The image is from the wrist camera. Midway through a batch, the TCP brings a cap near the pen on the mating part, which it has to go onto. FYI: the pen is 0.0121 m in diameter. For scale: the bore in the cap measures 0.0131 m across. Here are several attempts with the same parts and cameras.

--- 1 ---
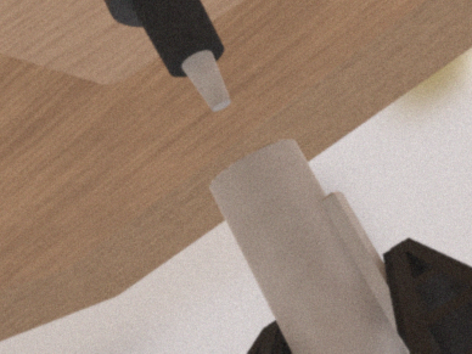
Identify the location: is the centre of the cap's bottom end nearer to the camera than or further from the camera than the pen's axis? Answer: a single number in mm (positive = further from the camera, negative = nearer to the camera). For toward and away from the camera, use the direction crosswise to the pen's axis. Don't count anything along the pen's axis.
0.0
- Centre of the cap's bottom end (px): [252, 163]
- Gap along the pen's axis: 11.9 mm

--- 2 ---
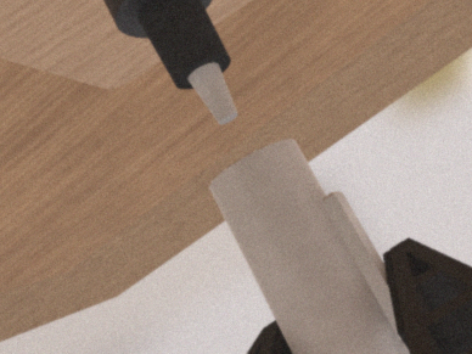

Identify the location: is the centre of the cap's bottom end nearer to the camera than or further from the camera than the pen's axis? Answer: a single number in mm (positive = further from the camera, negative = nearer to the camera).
0.0
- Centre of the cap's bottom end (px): [252, 163]
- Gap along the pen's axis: 9.1 mm

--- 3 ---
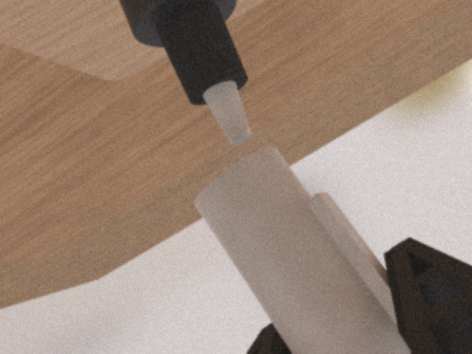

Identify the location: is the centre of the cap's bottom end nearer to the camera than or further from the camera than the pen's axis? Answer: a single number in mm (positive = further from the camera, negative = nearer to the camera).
3.0
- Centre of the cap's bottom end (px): [235, 175]
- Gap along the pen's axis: 4.5 mm

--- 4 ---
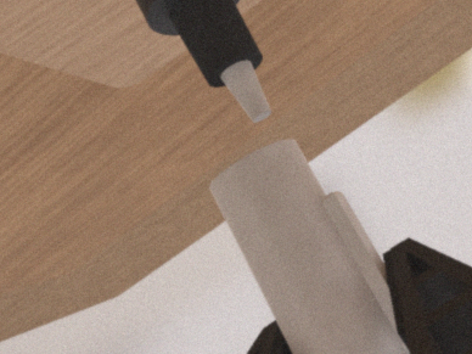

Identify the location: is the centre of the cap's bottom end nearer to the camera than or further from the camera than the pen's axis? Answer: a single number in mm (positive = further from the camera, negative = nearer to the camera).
1.0
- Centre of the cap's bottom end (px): [252, 163]
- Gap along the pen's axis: 6.2 mm

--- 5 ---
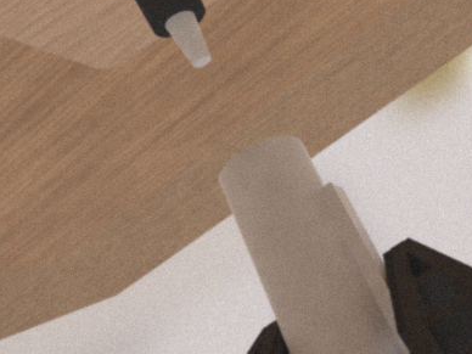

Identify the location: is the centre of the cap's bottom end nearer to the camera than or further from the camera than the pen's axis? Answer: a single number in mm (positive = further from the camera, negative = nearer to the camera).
2.8
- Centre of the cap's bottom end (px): [261, 161]
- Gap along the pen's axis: 21.8 mm

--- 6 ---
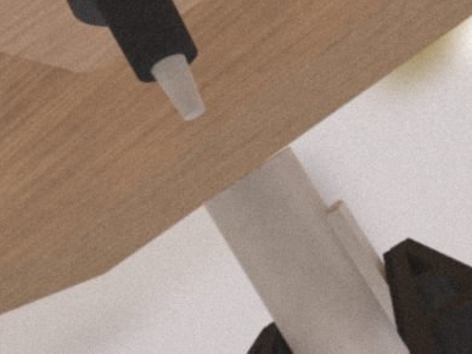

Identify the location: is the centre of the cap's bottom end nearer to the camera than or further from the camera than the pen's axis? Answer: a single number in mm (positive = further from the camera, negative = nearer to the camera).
0.6
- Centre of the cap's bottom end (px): [246, 173]
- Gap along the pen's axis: 12.7 mm

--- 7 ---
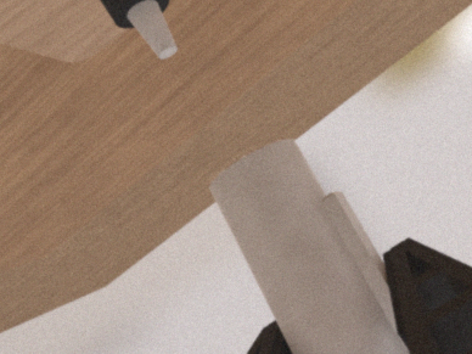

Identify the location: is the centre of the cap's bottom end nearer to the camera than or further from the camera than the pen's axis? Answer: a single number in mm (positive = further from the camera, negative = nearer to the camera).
0.2
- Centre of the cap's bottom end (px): [252, 163]
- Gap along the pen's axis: 25.5 mm

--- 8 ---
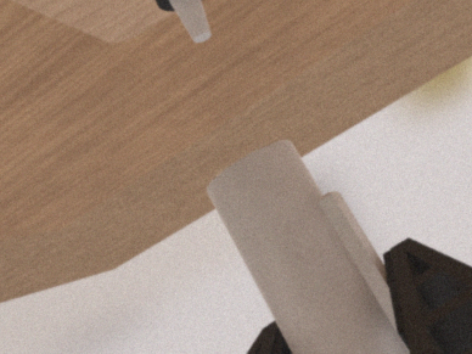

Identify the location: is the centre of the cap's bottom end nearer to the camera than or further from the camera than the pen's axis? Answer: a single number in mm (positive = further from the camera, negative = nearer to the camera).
-4.9
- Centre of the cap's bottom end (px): [249, 165]
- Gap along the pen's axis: 27.9 mm
